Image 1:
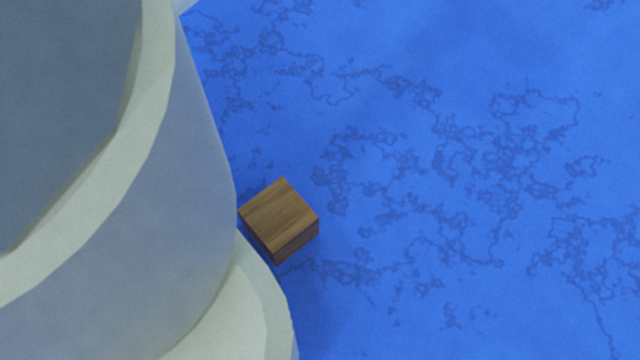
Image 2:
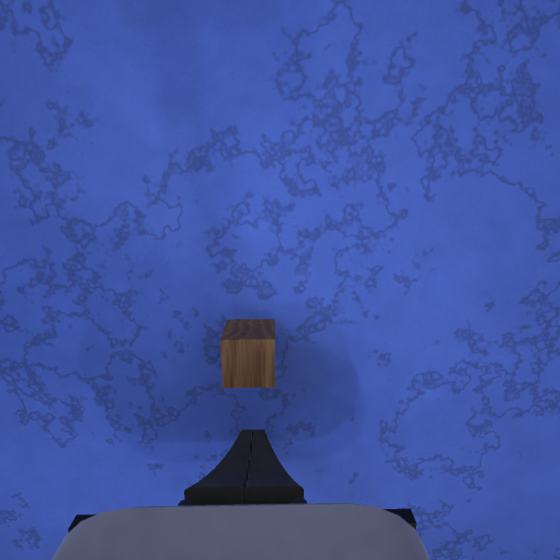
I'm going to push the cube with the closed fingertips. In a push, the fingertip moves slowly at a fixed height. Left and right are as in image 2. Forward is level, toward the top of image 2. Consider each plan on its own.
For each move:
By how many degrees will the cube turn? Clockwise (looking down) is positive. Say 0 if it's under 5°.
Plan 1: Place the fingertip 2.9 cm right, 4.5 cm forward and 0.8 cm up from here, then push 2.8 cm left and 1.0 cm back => 38
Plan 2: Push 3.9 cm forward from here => 0
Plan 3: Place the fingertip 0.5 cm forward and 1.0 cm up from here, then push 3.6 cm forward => 0
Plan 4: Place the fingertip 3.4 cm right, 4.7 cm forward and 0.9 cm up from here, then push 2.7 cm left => 0
